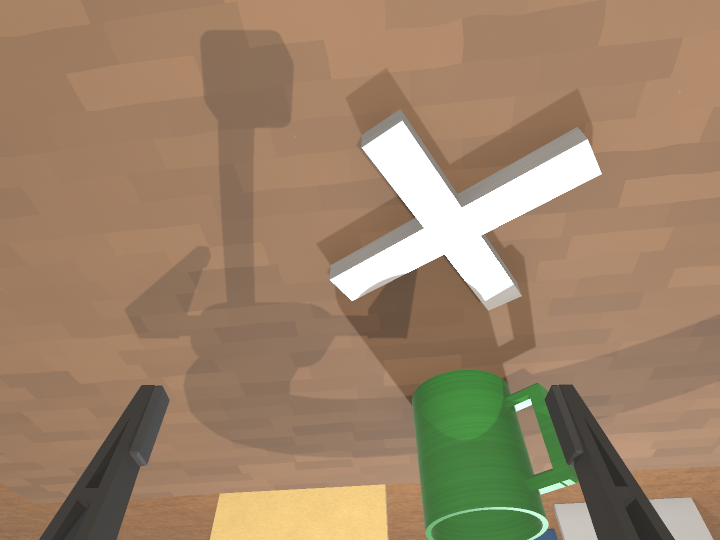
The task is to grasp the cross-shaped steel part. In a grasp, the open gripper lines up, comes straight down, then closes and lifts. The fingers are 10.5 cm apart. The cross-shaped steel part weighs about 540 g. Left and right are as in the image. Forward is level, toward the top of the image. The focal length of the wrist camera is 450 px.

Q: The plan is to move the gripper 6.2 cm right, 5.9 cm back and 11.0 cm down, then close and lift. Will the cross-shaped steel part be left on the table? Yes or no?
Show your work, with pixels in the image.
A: Open fingertips: (375, 277) and (568, 277)
Their height above the table: 2.0 cm
Way in: clear.
Between the pads: nothing. They close 0.7 cm short of it.
Answer: Yes

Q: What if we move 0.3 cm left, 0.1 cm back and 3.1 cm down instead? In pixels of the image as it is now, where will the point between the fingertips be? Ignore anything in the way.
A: (347, 311)
